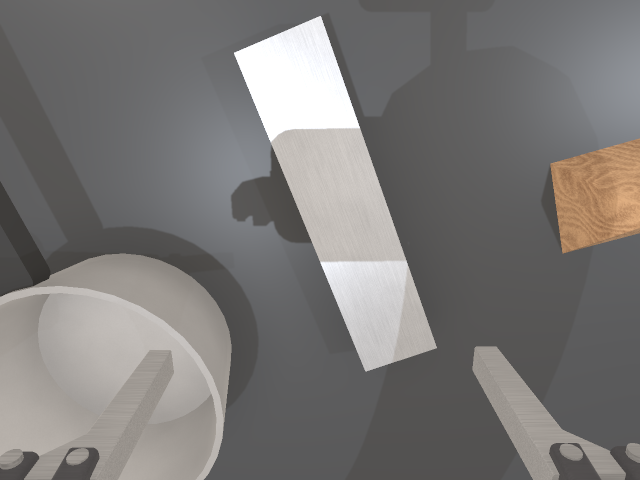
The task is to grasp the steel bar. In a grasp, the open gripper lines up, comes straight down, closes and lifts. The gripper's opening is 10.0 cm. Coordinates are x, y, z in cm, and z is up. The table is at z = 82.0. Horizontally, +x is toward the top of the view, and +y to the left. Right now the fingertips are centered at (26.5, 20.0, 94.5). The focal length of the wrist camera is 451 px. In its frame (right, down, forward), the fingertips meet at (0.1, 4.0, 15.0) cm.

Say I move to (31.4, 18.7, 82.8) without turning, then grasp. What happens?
It swings in the fingers, since they grip too far from its center of mass.
